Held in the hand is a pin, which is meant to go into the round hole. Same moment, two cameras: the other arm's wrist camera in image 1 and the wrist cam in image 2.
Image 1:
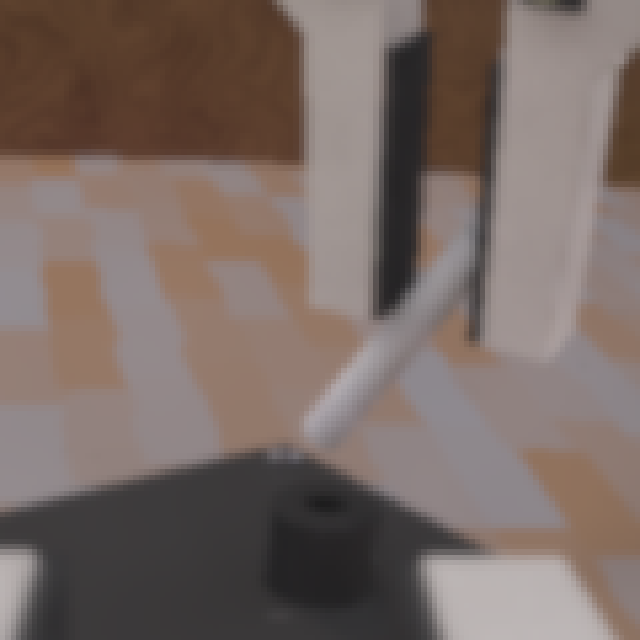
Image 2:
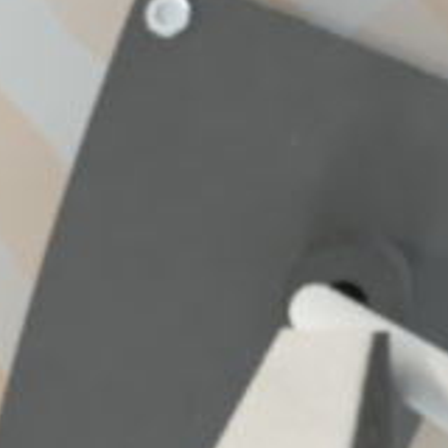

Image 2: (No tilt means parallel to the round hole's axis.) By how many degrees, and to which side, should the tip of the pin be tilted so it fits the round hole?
32° to the right
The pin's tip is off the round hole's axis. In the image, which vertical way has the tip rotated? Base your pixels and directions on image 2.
Up
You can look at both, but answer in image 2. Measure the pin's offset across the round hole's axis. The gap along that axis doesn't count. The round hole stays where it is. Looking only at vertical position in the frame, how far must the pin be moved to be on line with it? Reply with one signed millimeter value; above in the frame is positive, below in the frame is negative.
-1.5 mm
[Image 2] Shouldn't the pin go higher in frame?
No
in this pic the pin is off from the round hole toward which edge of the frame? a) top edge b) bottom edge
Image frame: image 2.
a
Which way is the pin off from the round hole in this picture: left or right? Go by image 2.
left
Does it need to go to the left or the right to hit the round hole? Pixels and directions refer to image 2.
right
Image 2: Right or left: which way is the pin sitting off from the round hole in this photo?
left
